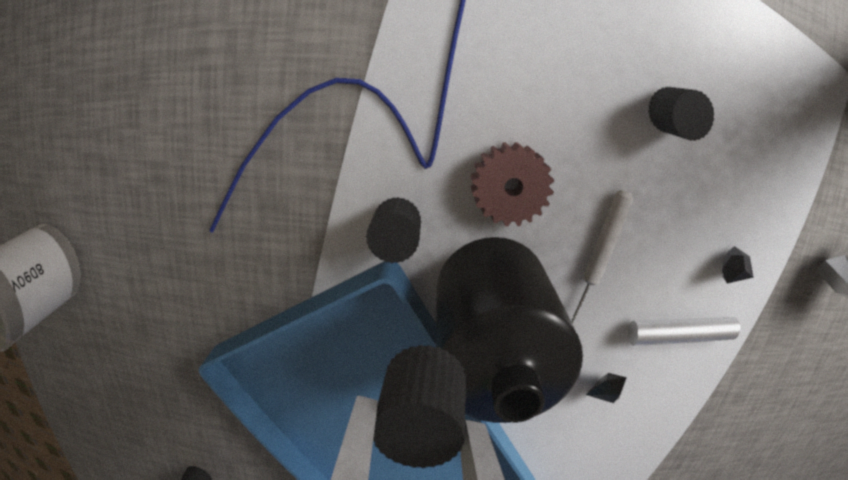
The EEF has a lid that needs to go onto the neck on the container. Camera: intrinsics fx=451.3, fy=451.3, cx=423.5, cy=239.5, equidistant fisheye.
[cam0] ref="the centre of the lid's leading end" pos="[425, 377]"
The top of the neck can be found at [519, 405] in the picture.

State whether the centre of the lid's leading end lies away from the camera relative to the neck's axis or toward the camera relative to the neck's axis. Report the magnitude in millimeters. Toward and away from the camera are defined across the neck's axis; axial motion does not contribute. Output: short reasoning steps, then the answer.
Leading end at [425, 377], neck at [519, 405]
Gap along the axis ≈ 13.3 mm
Pushed straight on, it lands at [426, 354]
Its miss has a component of 62.4 px toward the camera
Scale that way ≈ 2.14 px/mm
Offset = 62.4 / 2.14 = 29.2 mm
=> 29.2 mm toward

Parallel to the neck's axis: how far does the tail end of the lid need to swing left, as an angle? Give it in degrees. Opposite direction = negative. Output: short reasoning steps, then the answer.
Leading end at [425, 377]
20 mm back along its center line: [419, 420]
If it were straight, that would be at [424, 421]
The difference has a component of 4.2 px left
At about 3.55 px/mm, that's 4.2 / 3.55 = 1.2 mm
Its tail end leans asin(1.2 / 20) = 3° that way, so its leading end points right
=> -3

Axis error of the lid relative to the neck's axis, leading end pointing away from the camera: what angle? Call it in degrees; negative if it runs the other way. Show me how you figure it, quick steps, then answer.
Leading end at [425, 377]
20 mm back along its center line: [419, 420]
If it were straight, that would be at [424, 421]
The difference has a component of 1.2 px toward the camera
At about 2.55 px/mm, that's 1.2 / 2.55 = 0.5 mm
Its tail end leans asin(0.5 / 20) = 1° that way, so its leading end points away from the camera
=> +1

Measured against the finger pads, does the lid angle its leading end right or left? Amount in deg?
4° right

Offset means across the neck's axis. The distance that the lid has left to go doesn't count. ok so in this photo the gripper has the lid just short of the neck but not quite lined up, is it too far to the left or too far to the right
too far to the left

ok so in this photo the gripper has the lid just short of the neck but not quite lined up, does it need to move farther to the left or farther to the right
farther to the right
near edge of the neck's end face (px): [518, 386]
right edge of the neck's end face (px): [544, 401]
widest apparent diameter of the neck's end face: 51 px
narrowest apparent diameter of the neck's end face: 36 px
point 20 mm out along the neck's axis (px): [528, 443]
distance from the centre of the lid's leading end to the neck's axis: 42.5 mm
